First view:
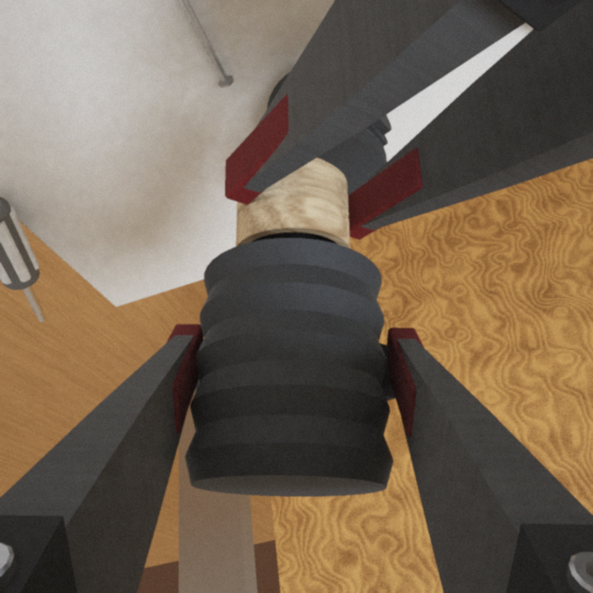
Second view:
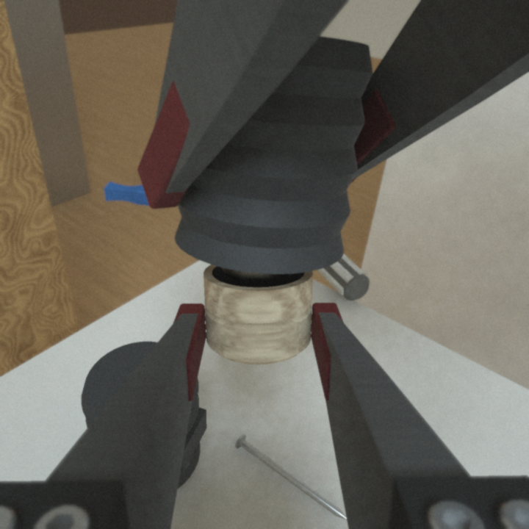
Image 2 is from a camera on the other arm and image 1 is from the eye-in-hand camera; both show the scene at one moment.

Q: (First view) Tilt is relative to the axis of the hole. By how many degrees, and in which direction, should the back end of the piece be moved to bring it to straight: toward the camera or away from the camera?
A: 6.7°, away from the camera
